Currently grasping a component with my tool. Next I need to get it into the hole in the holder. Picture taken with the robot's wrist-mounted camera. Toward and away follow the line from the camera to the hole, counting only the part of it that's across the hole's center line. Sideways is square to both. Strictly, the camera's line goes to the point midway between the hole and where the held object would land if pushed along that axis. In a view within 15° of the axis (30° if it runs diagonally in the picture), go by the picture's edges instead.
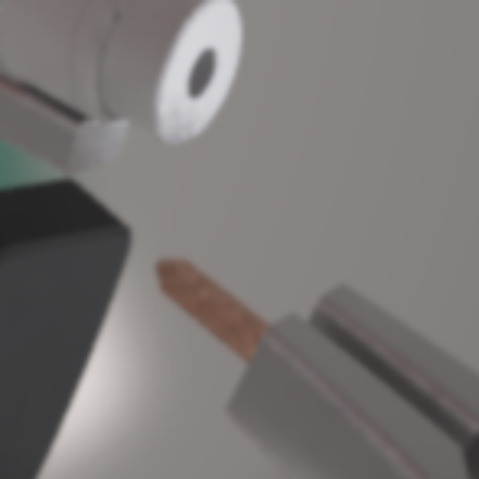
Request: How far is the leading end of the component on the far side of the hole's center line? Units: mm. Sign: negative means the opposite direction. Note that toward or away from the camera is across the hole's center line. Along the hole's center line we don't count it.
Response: 12
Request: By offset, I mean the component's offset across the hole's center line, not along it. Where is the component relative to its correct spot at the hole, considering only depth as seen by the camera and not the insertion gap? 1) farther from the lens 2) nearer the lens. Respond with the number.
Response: 1
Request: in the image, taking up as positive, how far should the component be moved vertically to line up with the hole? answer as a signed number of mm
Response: +18 mm
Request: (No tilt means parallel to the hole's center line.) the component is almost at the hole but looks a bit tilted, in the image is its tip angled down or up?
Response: its tip is angled up.
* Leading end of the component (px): (159, 264)
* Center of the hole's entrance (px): (202, 73)
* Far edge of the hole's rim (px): (211, 80)
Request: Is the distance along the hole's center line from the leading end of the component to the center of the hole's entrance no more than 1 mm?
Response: Yes
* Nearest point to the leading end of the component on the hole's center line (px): (203, 74)
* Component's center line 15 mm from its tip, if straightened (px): (254, 333)
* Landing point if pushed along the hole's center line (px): (157, 263)
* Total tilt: 2°
